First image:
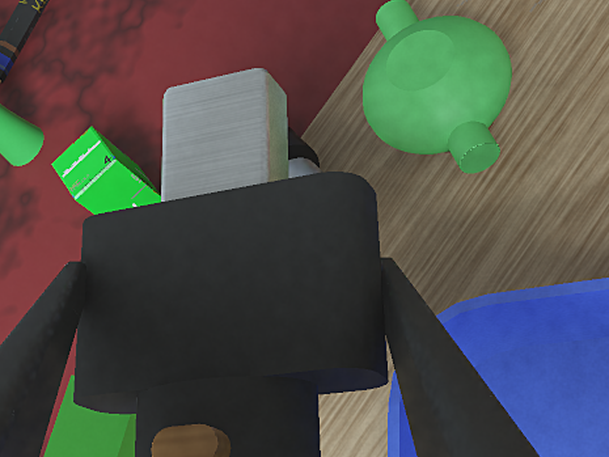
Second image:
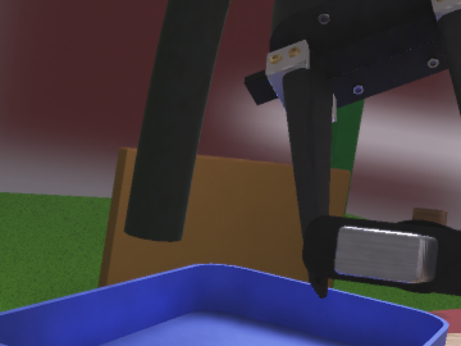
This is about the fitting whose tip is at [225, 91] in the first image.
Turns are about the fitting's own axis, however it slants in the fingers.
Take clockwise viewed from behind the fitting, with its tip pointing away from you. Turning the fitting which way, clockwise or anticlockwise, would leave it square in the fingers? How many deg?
23° clockwise
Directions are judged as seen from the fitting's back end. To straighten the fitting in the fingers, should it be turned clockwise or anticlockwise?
Clockwise
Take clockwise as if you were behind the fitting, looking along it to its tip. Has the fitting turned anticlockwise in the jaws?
Yes
